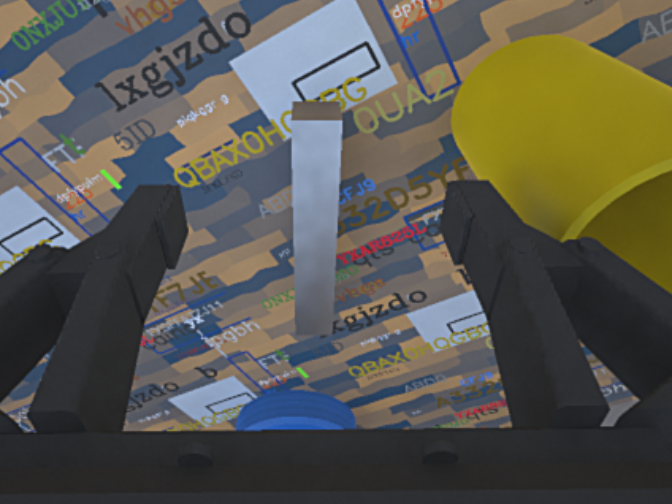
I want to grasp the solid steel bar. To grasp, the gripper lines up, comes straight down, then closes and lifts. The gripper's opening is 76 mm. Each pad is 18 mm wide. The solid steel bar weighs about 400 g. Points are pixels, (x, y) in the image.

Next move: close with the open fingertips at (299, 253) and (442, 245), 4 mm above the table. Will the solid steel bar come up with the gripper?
No
